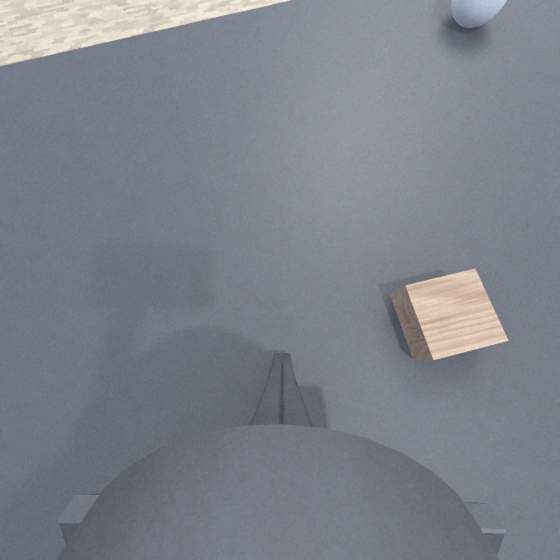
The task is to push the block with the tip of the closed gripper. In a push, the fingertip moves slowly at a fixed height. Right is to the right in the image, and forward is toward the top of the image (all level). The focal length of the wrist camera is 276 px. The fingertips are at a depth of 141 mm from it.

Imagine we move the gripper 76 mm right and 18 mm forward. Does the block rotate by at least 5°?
No.
